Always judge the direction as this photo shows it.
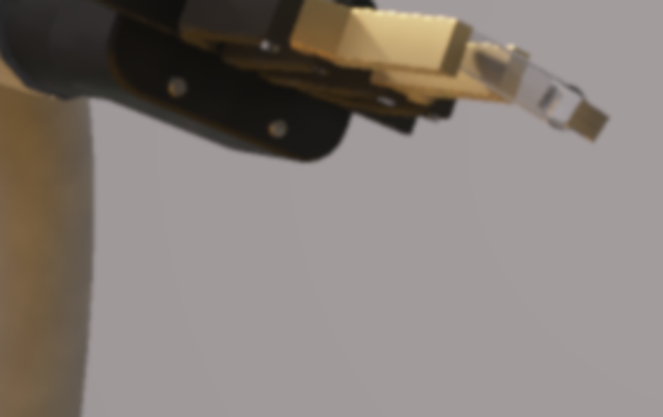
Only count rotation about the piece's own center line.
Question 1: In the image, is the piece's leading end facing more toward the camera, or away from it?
toward

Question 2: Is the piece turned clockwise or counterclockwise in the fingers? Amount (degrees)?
clockwise, 7.2°

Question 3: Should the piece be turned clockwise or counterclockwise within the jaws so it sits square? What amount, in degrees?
counterclockwise, 7.2°
